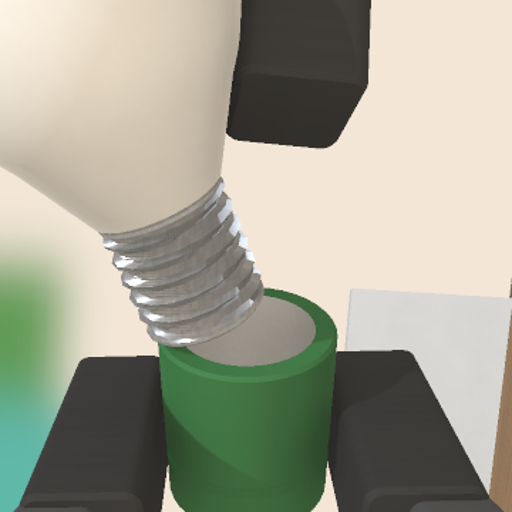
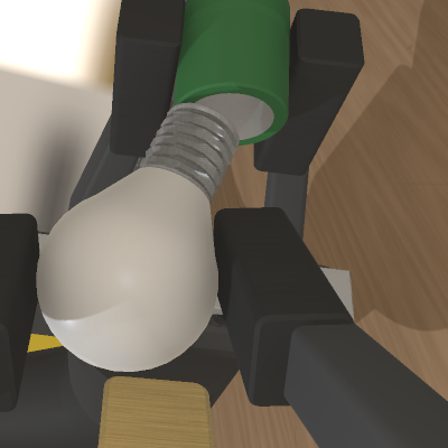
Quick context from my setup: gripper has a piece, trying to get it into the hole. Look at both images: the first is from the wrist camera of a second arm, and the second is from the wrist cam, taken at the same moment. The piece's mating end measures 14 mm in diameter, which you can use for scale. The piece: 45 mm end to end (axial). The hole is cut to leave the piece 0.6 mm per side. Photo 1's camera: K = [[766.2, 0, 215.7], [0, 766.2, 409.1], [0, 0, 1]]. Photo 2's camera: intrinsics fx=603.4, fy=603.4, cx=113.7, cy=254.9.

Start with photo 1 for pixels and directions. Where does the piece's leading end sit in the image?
x=207, y=311
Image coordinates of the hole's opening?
x=247, y=327
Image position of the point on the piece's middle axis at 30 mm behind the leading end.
x=81, y=30
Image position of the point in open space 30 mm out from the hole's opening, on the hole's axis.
x=246, y=32
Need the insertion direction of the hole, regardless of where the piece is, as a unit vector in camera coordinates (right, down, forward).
[0.03, 0.80, 0.60]
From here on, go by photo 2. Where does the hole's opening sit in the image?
x=229, y=118
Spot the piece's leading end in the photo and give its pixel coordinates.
x=203, y=127
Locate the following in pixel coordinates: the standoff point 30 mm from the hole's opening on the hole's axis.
x=220, y=280
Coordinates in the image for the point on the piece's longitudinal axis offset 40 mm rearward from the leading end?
x=102, y=329
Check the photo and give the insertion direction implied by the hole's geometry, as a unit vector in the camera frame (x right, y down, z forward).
[0.11, -0.94, 0.33]
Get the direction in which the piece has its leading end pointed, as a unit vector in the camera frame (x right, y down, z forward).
[0.44, -0.85, 0.30]
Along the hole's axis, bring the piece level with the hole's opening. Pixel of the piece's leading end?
x=204, y=116
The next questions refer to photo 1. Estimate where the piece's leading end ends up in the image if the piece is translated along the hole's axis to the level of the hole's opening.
x=207, y=329
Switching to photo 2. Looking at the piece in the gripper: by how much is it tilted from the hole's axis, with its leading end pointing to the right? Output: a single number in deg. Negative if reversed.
19
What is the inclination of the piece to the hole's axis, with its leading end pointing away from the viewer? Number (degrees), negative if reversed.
3
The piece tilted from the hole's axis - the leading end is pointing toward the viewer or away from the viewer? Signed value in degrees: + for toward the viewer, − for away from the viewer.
-3
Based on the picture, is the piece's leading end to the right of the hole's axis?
No
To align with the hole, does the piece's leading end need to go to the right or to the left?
Right
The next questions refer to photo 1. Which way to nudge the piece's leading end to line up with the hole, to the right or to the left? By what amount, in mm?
Right, 4.4 mm
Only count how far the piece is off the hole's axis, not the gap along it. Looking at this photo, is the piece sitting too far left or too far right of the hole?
It's sitting too far left.
